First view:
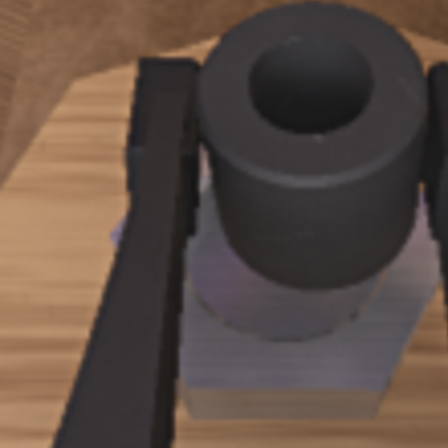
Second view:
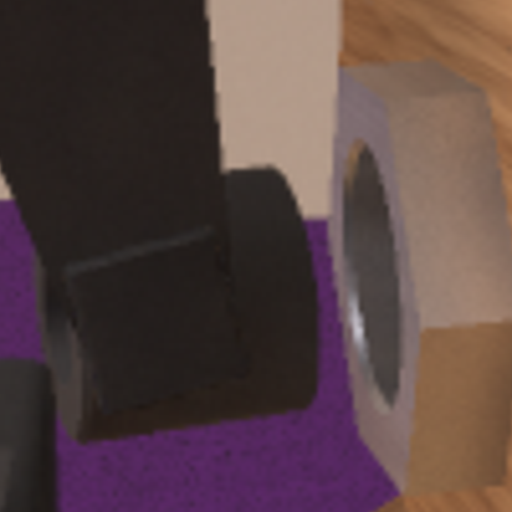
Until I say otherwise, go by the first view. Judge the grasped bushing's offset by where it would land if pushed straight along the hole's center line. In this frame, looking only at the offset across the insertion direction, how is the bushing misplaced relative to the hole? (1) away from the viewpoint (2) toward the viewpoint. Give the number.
1

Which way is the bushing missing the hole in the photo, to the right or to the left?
It's missing it to the right.

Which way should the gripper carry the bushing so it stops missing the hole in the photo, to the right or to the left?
It should carry it to the left.

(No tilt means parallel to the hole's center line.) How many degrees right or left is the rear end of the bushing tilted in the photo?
6° left.
